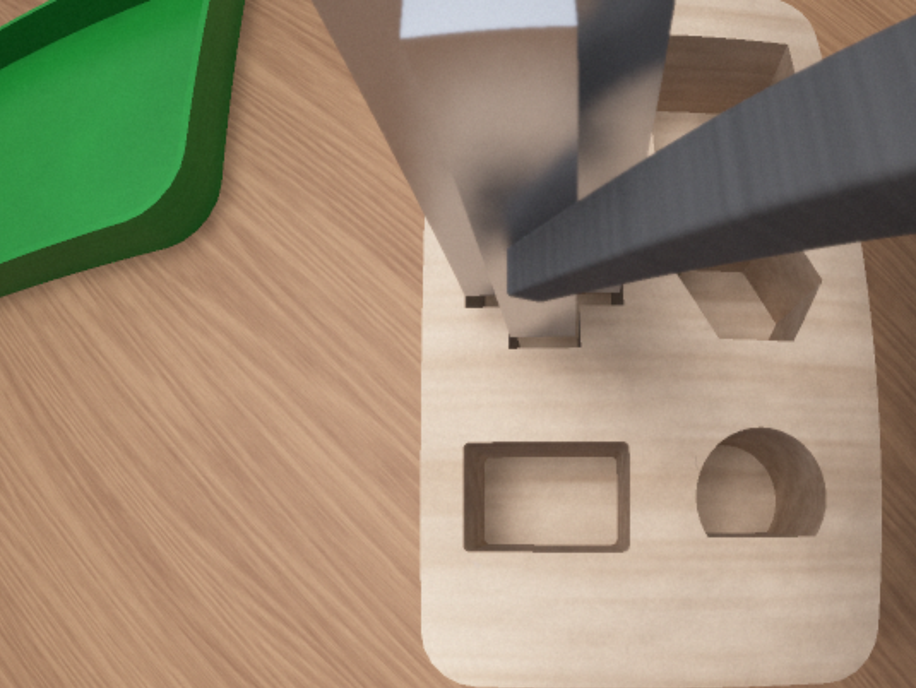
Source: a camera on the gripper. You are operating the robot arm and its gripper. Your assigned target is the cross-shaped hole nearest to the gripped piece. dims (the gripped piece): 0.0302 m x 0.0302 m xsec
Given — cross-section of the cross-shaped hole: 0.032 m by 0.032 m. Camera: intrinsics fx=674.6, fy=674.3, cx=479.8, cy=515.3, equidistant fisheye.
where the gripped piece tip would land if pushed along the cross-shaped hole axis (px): (541, 270)
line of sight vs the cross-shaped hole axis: 21 degrees
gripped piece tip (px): (541, 264)
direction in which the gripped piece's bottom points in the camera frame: [0.13, 0.00, 0.99]
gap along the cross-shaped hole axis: 3.6 mm
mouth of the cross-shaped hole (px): (543, 272)
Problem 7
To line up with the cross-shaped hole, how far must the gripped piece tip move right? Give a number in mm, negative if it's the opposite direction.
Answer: 0.2
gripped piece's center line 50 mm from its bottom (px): (523, 130)
